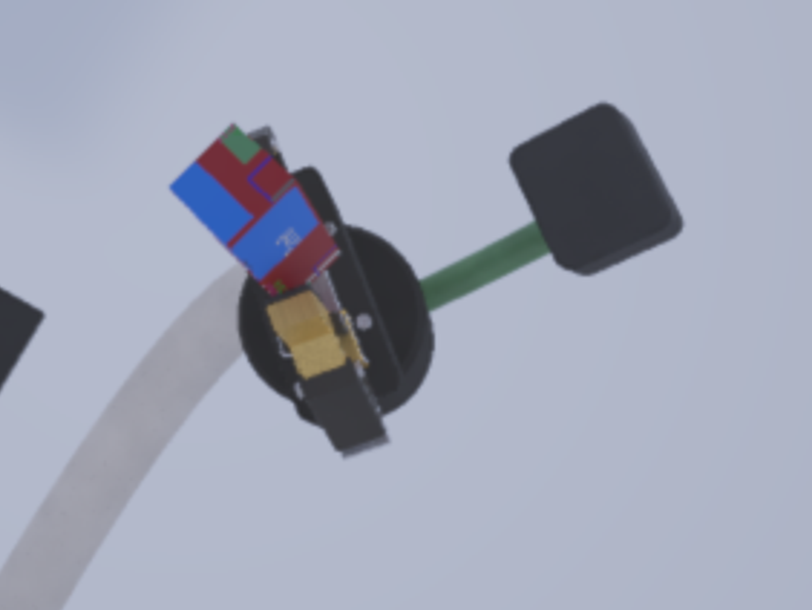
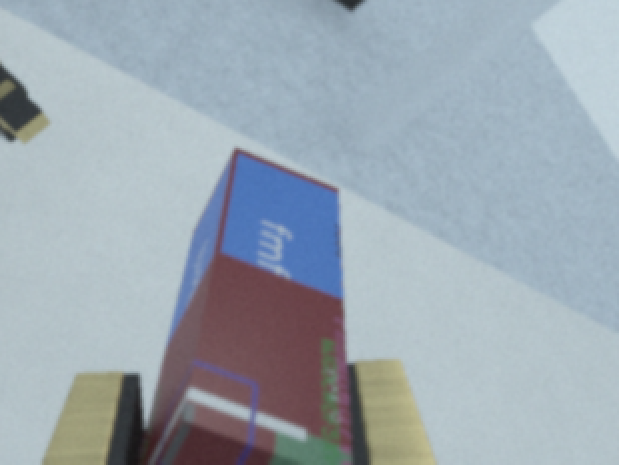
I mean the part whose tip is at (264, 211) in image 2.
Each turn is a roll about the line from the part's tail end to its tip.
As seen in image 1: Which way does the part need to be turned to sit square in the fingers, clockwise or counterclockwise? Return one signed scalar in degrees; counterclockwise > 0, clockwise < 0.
-25
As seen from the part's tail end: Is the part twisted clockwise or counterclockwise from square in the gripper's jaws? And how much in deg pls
25° clockwise
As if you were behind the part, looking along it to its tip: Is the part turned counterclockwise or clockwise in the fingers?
Clockwise
